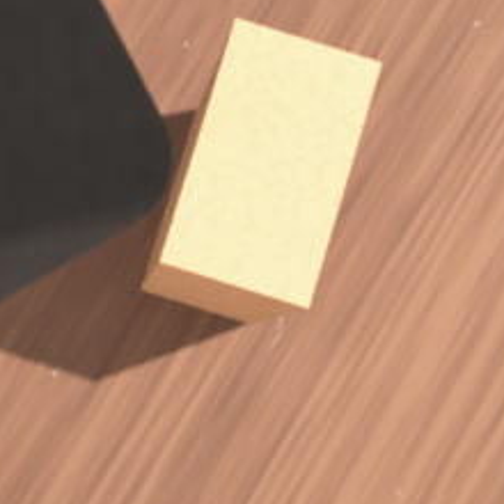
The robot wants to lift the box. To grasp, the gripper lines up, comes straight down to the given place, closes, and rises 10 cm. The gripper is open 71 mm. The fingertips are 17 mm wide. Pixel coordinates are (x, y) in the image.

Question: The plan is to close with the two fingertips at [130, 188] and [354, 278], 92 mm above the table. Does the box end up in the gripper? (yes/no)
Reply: yes
